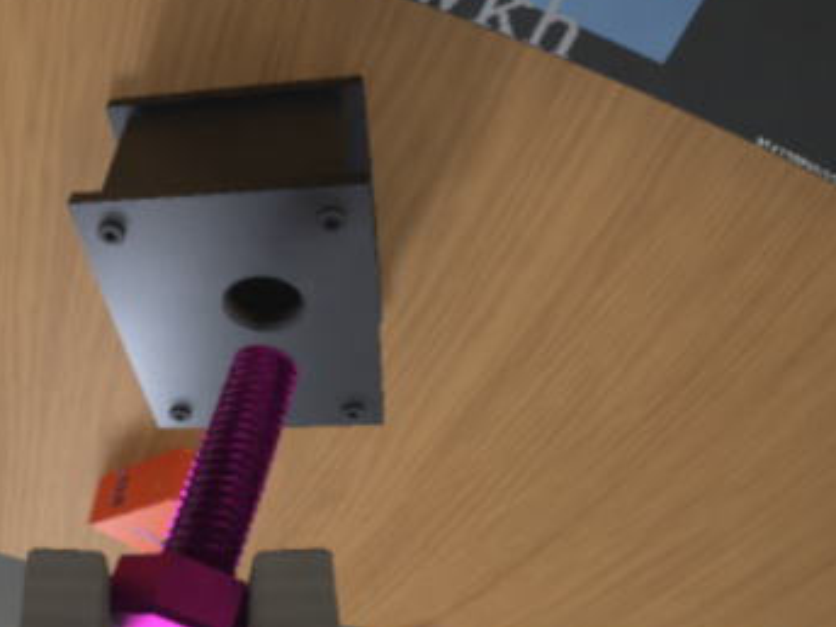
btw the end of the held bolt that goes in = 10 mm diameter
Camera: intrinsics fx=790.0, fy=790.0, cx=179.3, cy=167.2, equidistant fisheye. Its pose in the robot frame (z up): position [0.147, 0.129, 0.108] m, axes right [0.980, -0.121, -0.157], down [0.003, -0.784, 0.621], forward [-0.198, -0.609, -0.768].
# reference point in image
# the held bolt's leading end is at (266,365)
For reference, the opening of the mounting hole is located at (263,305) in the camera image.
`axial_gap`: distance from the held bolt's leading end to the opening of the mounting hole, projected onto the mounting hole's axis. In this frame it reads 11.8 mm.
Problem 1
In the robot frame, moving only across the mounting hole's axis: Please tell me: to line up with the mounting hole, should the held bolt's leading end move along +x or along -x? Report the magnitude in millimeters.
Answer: 1 mm -x
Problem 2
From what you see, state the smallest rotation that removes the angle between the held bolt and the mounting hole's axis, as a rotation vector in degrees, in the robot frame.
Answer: [1, 10, 0]
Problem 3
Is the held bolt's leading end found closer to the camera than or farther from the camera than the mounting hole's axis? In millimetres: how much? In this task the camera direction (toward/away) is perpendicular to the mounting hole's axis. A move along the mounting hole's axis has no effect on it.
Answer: 0 mm
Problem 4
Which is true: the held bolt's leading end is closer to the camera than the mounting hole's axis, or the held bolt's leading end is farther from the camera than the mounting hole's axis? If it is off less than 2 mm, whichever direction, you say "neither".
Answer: neither
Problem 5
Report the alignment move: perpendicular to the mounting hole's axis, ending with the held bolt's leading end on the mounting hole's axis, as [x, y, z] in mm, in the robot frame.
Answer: [-1.4, -0.2, 0.0]
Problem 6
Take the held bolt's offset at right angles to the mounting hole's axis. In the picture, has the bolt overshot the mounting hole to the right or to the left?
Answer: It has overshot to the right.
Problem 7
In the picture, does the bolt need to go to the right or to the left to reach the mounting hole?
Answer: It needs to go to the left.
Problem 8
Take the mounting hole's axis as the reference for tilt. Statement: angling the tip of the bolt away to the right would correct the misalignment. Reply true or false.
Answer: false
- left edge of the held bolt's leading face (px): (234,357)
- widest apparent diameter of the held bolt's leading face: 66 px
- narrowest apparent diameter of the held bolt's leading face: 39 px
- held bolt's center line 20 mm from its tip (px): (227,481)
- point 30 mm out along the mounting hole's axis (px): (243,474)
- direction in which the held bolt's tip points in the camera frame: [0.32, -0.59, 0.74]
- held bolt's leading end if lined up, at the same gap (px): (257,365)
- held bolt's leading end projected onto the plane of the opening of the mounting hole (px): (273,304)
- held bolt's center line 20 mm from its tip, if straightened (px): (253,486)
